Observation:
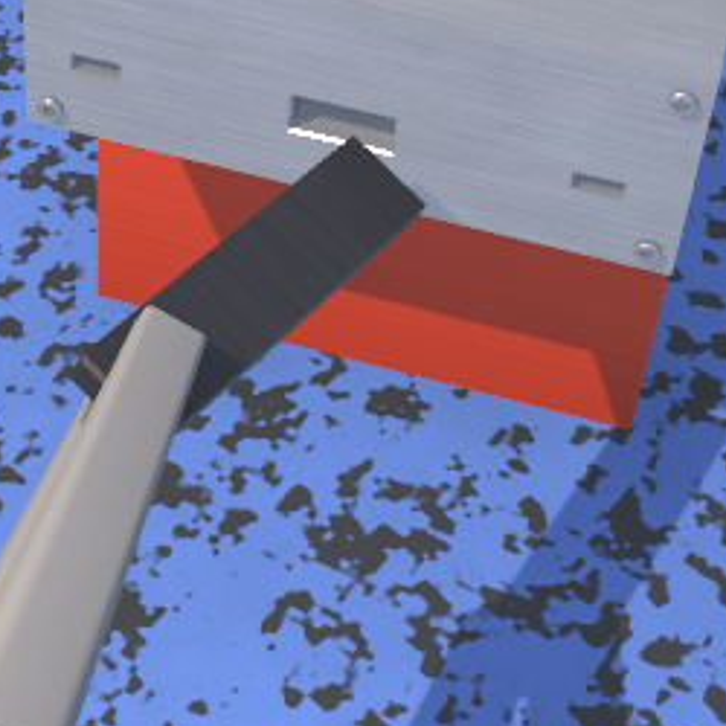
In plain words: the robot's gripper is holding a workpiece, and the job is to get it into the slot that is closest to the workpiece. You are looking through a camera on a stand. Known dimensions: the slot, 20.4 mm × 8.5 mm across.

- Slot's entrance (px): [342, 125]
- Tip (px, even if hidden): [384, 178]
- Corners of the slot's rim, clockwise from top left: [293, 97], [395, 121], [391, 153], [290, 129]
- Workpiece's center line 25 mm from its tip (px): [309, 241]
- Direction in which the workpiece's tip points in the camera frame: [0.54, -0.41, 0.74]
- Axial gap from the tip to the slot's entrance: 13.6 mm
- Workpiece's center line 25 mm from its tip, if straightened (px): [349, 269]
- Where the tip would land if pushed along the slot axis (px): [401, 132]
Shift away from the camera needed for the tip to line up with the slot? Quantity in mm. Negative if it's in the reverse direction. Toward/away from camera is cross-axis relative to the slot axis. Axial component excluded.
4.1
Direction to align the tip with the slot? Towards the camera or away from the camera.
Away
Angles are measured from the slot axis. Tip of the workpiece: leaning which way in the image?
Right
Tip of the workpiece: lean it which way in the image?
Left
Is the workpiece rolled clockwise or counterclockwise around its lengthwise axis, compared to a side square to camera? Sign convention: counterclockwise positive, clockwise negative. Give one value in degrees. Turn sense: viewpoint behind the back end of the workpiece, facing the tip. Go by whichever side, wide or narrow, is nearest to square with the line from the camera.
8
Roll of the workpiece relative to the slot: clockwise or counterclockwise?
Clockwise
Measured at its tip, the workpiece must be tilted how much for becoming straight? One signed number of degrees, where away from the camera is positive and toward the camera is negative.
-3°
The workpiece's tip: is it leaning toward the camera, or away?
away
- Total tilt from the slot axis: 20 deg
